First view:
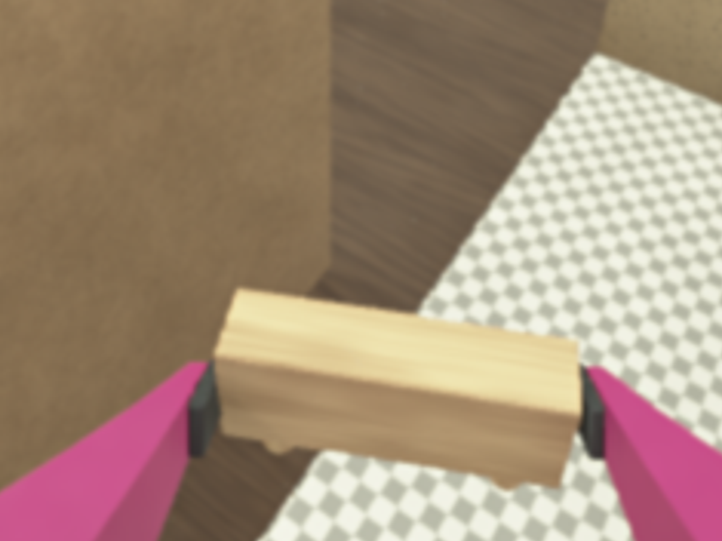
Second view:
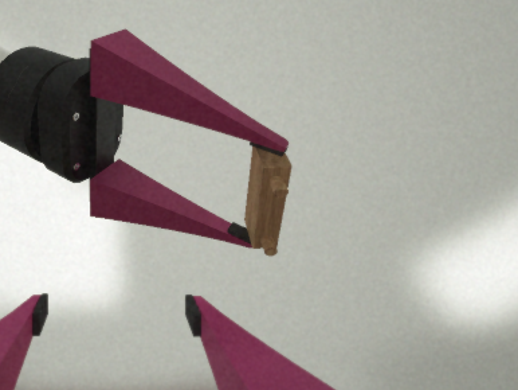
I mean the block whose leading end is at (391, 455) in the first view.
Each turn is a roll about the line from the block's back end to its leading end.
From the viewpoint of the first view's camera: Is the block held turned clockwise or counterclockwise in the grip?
Clockwise
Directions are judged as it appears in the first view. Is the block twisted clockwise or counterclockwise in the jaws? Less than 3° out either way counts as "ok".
Clockwise
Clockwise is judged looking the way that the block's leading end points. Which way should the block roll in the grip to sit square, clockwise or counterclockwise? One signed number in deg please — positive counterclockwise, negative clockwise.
8
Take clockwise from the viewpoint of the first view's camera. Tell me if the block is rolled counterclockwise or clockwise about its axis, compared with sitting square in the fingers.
Clockwise
